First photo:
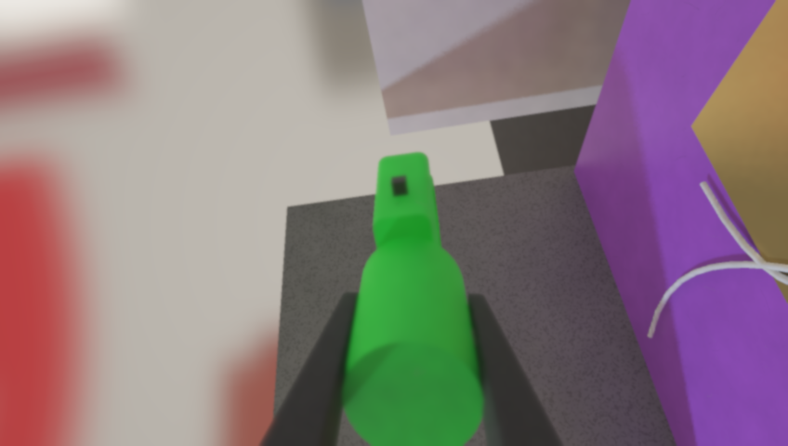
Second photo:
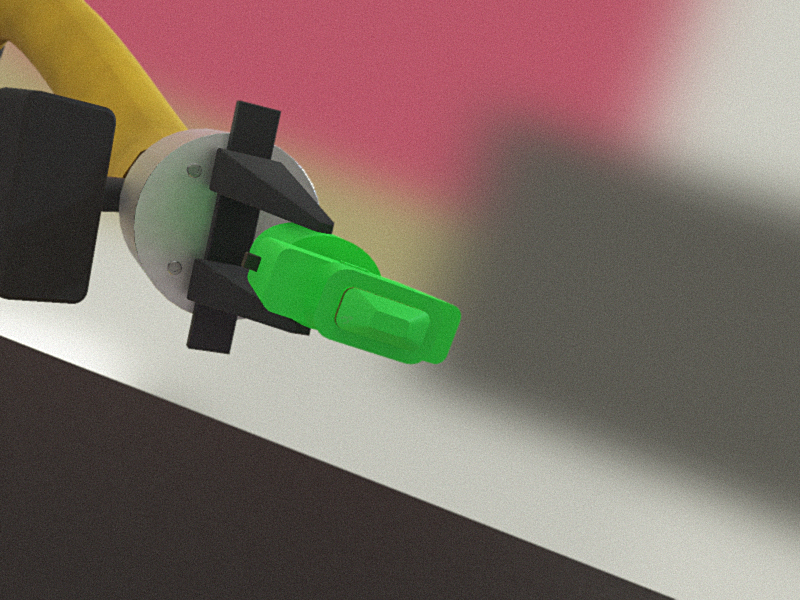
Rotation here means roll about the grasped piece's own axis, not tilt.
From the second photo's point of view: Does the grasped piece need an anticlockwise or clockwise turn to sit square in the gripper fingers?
Anticlockwise
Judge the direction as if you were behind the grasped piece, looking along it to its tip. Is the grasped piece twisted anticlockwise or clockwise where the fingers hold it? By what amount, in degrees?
8 degrees anticlockwise
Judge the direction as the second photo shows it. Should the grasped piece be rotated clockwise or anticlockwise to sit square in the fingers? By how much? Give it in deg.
8 degrees anticlockwise
